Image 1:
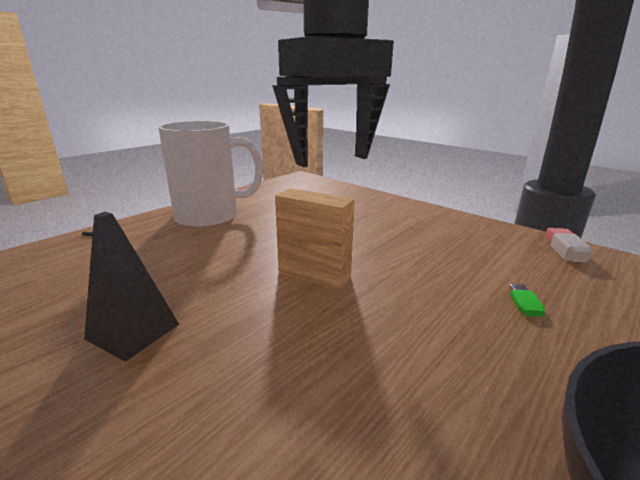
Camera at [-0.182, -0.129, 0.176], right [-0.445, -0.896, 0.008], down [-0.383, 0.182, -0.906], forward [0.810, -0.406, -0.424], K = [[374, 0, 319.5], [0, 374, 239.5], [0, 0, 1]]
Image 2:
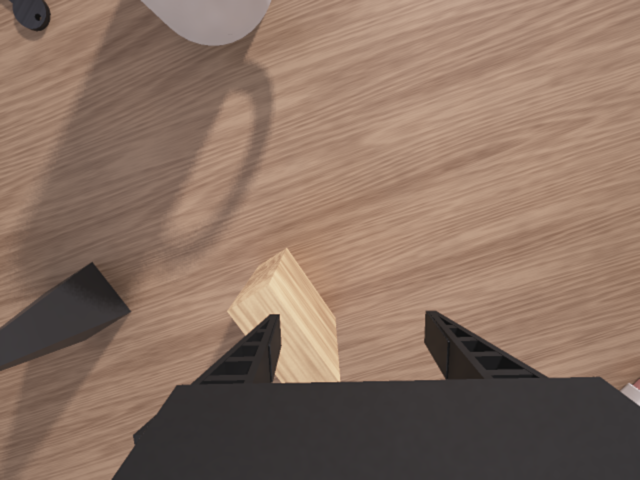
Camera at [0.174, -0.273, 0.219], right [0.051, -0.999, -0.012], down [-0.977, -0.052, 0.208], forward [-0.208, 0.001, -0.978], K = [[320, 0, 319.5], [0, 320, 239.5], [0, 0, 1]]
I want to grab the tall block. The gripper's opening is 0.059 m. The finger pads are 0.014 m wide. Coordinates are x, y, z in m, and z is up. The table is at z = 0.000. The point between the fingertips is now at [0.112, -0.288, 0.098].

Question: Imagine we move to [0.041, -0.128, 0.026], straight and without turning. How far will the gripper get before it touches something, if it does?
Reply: About 0.060 m

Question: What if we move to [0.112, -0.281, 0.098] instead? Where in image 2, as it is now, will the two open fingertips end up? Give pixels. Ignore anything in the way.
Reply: [263, 329] and [406, 325]

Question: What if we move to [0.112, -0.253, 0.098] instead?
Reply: [195, 325] and [338, 322]

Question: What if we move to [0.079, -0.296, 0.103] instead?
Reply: [294, 410] and [437, 407]

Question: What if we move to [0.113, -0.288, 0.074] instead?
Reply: [287, 305] and [409, 302]

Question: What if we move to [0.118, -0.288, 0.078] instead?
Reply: [286, 298] and [413, 295]

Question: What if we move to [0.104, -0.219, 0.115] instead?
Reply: [82, 364] and [244, 361]

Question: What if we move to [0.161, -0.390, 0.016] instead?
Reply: [461, 205] and [555, 202]
